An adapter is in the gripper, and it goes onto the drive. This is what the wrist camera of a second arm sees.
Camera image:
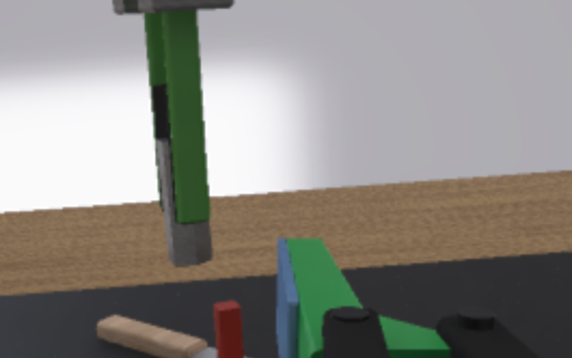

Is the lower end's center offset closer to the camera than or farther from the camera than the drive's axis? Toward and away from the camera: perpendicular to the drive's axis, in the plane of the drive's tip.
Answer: farther
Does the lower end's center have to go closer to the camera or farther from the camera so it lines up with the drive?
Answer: closer
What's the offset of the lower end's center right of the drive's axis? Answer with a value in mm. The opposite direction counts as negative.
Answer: -9
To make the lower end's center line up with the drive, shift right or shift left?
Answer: right
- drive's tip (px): (226, 305)
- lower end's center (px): (191, 260)
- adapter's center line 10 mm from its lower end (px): (187, 226)
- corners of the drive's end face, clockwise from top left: (212, 304), (234, 300), (240, 307), (219, 310)
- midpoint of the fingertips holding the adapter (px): (184, 215)
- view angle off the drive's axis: 70°
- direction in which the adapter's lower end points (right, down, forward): [0.09, 0.98, 0.16]
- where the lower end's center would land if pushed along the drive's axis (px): (194, 302)
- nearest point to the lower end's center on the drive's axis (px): (223, 262)
